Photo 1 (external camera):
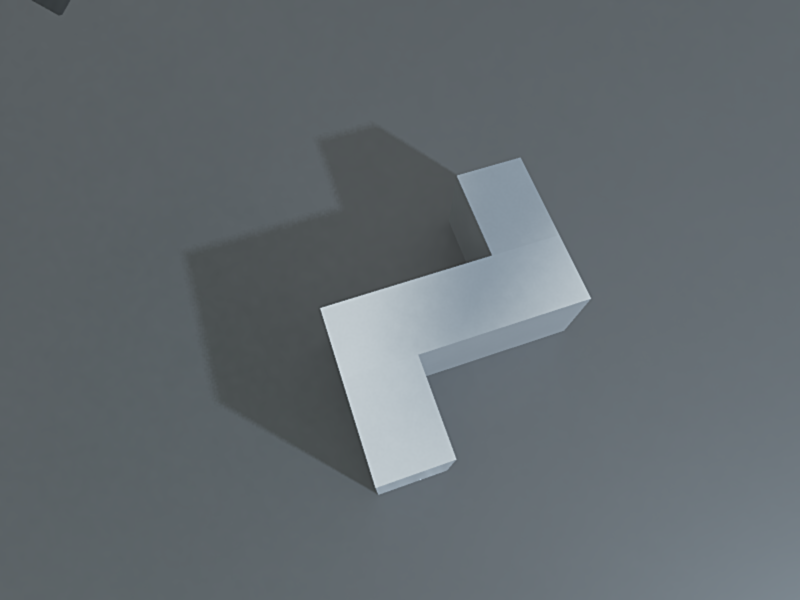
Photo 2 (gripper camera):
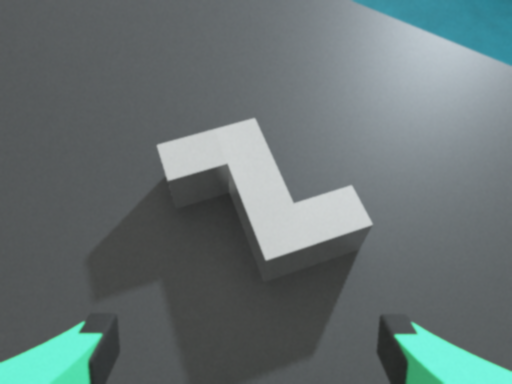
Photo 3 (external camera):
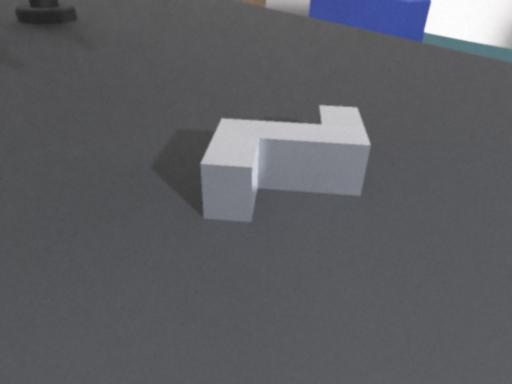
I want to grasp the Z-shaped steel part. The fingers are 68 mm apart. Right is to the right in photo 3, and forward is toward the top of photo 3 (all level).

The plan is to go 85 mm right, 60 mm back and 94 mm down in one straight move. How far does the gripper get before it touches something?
About 95 mm
